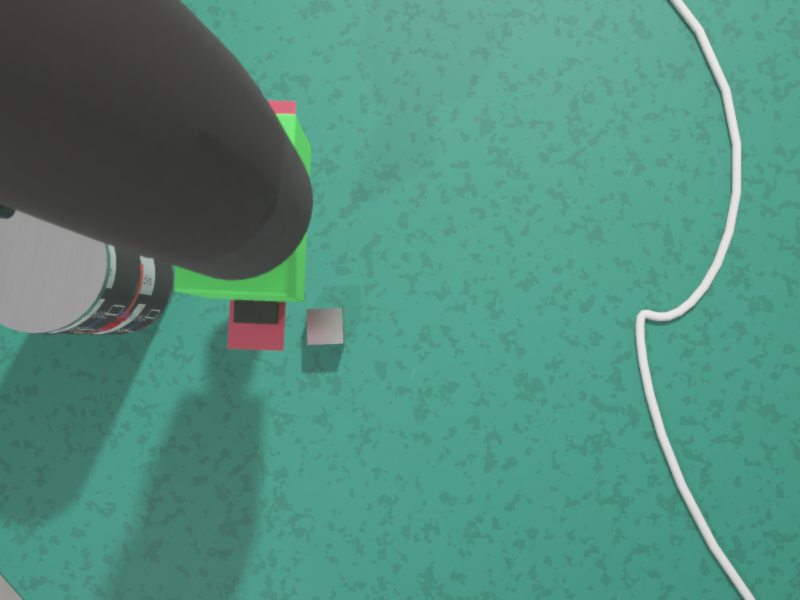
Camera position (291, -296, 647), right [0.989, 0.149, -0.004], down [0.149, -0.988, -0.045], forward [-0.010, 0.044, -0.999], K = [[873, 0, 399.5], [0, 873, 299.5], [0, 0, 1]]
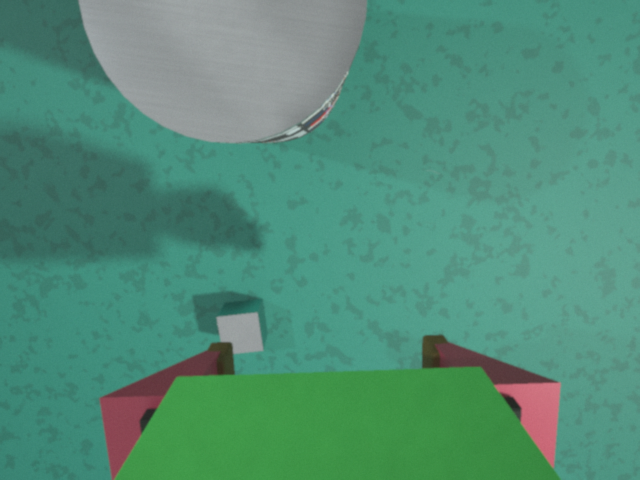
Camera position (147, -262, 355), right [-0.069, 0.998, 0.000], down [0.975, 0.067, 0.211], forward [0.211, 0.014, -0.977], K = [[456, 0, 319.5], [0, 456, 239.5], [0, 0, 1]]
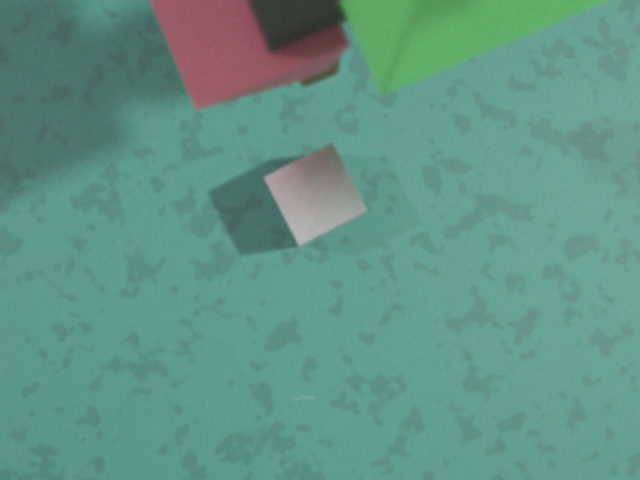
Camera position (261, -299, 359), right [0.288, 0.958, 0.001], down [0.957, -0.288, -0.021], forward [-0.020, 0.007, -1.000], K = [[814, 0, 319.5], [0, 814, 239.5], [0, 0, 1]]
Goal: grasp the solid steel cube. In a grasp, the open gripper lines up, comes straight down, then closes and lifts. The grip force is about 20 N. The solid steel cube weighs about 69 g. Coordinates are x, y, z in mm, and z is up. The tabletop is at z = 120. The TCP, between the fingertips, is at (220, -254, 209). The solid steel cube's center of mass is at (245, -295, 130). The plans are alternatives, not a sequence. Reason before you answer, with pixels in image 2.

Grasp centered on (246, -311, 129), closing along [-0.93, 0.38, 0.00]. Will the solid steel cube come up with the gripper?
Open fingertips: (190, 375) and (239, 272)
Their height above the table: 9 mm
Way in: clear.
The fingers overlap it by 11 mm from their tips.
They meet a corner or a slope.
That's too steep for friction to hold.
Answer: No.

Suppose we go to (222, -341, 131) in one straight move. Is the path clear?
Path of the gripper's tip: (327, 356) to (155, 279)
Height above the table: 89 mm to 11 mm
Nothing is in the way.
Answer: Yes
